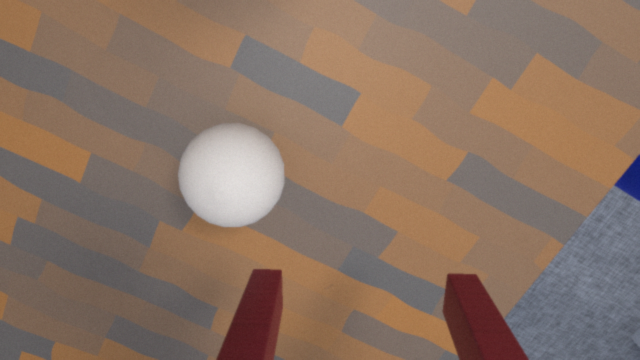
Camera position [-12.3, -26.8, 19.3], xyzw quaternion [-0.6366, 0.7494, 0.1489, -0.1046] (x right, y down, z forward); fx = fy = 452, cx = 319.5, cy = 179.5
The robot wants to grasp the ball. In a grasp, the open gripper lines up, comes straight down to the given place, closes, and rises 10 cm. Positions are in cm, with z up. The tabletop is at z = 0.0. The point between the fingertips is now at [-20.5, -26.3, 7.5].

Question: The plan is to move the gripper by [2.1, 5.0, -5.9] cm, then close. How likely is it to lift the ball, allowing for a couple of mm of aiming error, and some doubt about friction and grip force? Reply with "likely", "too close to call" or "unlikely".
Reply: likely

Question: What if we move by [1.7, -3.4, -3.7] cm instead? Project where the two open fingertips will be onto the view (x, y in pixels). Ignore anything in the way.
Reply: [373, 181] and [511, 183]

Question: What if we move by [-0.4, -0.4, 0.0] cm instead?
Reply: [296, 300] and [457, 304]

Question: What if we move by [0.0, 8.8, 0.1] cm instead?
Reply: [17, 325] and [169, 329]

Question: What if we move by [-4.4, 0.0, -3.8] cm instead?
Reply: [312, 325] and [432, 328]
